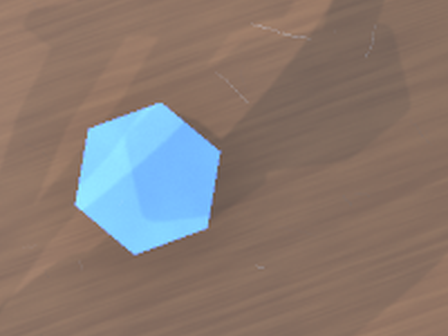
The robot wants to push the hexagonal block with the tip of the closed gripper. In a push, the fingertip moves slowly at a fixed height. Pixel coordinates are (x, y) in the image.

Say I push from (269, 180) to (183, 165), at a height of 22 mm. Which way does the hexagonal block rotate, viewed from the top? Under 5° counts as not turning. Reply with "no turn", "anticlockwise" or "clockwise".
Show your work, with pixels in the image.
In the image, it goes mostly left.
The center of mass is at (146, 178).
The push's line passes above the center of mass.
Pushing left, above the center of mass, turns it counterclockwise.
Answer: anticlockwise
